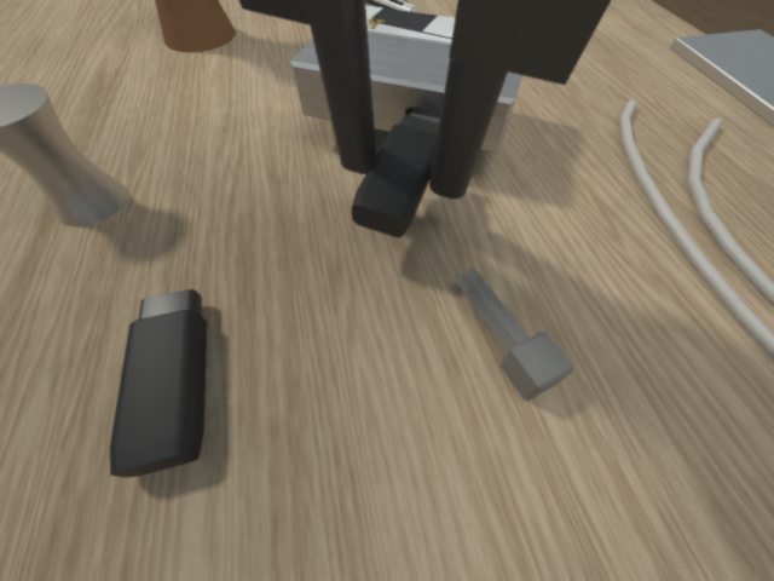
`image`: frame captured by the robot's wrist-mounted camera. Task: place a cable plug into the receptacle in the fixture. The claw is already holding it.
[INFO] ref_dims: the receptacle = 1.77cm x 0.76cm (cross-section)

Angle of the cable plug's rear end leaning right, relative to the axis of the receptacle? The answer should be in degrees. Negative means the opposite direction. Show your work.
Tip at (423, 126)
50 mm back along its center line: (378, 220)
If it were straight, that would be at (381, 217)
The difference has a component of 1.3 px left
At about 3.19 px/mm, that's 1.3 / 3.19 = 0.4 mm
Its rear end leans asin(0.4 / 50) = 0° that way
So: 0
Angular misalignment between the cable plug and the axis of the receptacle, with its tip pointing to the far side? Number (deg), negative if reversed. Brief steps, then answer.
Tip at (423, 126)
50 mm back along its center line: (378, 220)
If it were straight, that would be at (381, 217)
The difference has a component of 4.3 px to the far side
At about 2.05 px/mm, that's 4.3 / 2.05 = 2.1 mm
Its rear end leans asin(2.1 / 50) = 2° that way, so its tip points to the near side
So: -2
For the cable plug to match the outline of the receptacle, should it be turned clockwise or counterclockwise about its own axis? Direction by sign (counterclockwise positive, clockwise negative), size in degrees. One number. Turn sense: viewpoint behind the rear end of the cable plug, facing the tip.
4
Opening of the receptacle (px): (426, 119)
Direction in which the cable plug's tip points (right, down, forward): [0.33, -0.81, 0.49]
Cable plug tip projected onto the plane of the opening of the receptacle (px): (426, 119)
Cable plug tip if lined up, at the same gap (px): (423, 126)
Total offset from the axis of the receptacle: 0.0 mm
